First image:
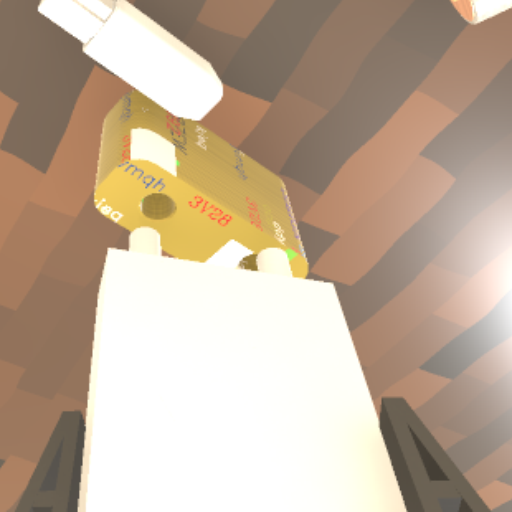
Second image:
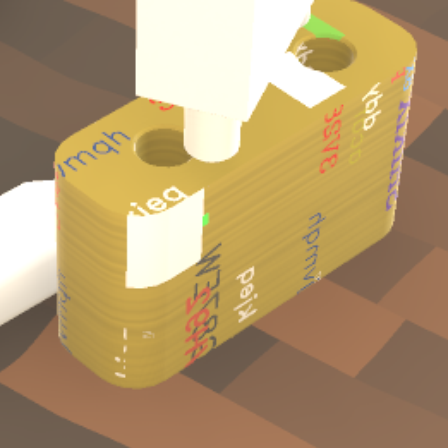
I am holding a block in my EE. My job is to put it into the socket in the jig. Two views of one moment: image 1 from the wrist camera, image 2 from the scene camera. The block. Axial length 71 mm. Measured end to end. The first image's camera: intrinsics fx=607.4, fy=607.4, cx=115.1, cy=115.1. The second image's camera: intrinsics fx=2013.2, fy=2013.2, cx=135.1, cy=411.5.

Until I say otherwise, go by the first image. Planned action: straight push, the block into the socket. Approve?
Not yet. Twist the block 27 degrees clockwise, as seen from its rear end. Then guide it straight in.
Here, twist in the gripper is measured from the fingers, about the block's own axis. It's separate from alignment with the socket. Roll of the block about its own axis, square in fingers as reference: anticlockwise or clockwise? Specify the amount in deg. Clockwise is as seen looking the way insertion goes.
18 degrees clockwise
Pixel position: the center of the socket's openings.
(207, 238)
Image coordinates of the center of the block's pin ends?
(208, 247)
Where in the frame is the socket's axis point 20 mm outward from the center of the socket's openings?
(214, 299)
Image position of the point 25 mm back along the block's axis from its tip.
(217, 328)
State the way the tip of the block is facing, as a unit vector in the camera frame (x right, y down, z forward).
[0.05, -0.52, 0.85]
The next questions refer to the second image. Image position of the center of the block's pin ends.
(248, 80)
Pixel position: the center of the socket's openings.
(247, 97)
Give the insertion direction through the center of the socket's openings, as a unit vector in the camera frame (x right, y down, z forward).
[-0.01, 0.69, 0.73]
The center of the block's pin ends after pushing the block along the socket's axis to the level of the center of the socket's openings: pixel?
(247, 97)
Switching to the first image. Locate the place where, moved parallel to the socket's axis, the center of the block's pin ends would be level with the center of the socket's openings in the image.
(207, 238)
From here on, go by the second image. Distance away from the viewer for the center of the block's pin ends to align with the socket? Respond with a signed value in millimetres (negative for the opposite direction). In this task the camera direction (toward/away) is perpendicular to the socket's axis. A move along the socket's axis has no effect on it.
0
